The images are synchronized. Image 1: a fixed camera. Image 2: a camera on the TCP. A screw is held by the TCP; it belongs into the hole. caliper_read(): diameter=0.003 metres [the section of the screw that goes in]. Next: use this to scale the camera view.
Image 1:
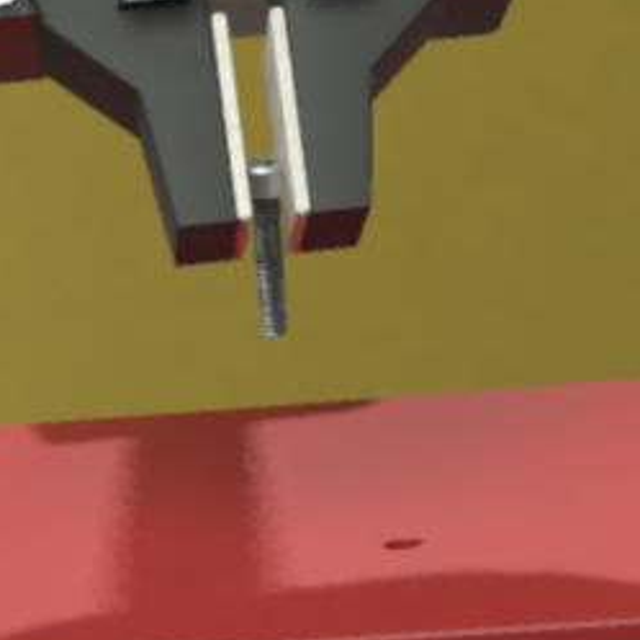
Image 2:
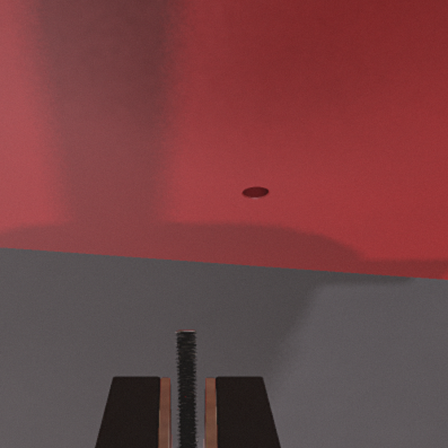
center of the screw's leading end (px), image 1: (274, 332)
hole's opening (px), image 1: (402, 543)
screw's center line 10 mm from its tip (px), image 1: (268, 238)
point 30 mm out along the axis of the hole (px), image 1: (376, 255)
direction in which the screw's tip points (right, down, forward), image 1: [0.04, 0.89, 0.46]
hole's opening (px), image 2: (255, 193)
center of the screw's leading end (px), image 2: (186, 330)
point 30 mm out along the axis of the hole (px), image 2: (265, 394)
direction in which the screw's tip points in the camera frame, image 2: [-0.02, -0.95, 0.32]
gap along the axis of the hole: 22.6 mm
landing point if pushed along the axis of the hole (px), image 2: (186, 179)
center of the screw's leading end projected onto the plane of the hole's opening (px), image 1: (296, 545)
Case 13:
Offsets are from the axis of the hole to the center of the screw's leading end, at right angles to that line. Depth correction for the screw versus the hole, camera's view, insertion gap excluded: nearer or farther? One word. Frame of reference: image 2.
farther
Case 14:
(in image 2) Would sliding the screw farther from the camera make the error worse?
No
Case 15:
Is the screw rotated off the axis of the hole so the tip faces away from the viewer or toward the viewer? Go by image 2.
toward
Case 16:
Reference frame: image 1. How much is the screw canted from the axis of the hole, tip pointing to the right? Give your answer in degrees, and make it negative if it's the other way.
-2
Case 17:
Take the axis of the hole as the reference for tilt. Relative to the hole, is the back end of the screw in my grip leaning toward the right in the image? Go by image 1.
Yes
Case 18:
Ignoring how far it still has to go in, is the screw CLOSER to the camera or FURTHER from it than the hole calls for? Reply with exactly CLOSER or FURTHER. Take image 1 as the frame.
FURTHER
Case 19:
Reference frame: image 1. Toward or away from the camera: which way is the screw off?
Away from the camera
